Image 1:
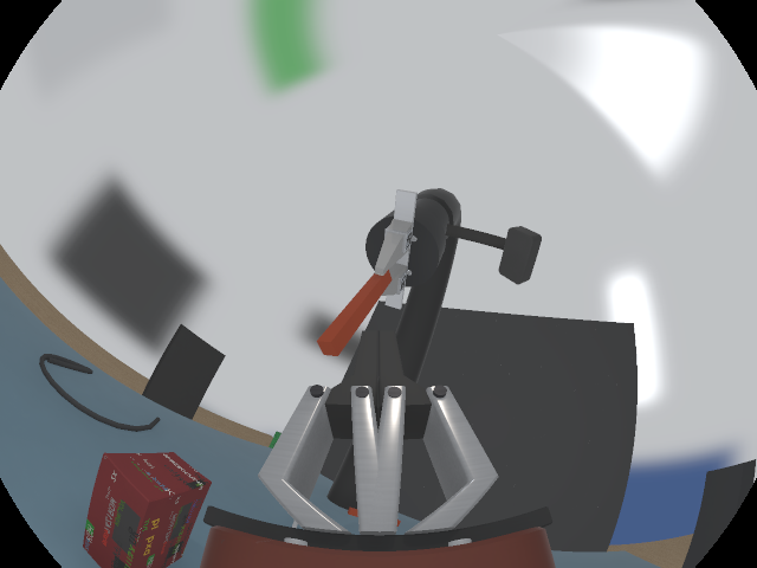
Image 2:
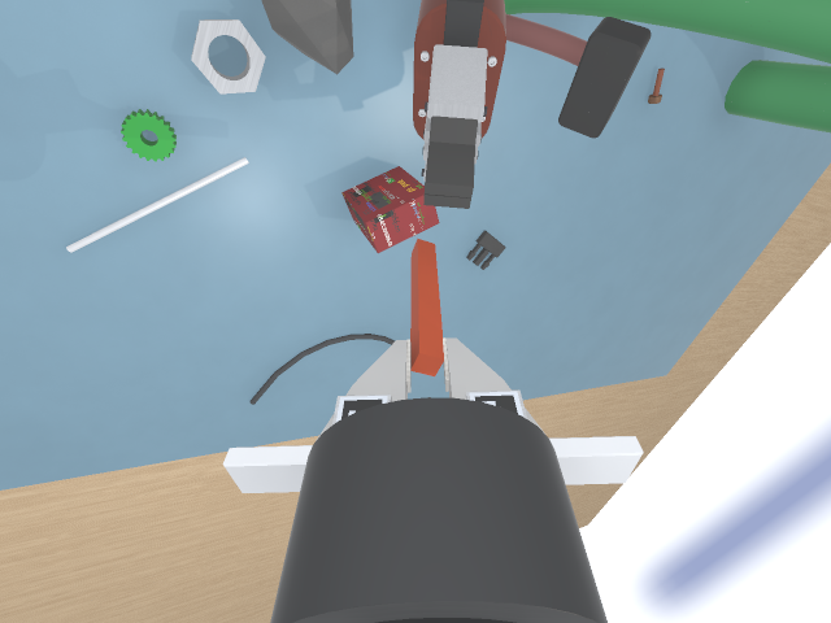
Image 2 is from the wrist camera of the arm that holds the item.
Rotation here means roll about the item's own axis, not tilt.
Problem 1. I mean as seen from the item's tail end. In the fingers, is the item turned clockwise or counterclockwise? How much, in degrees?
Clockwise, 22 degrees
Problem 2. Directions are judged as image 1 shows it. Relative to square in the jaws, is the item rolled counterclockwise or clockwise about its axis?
Counterclockwise
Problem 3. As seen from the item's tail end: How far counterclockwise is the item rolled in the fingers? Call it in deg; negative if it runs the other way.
-22
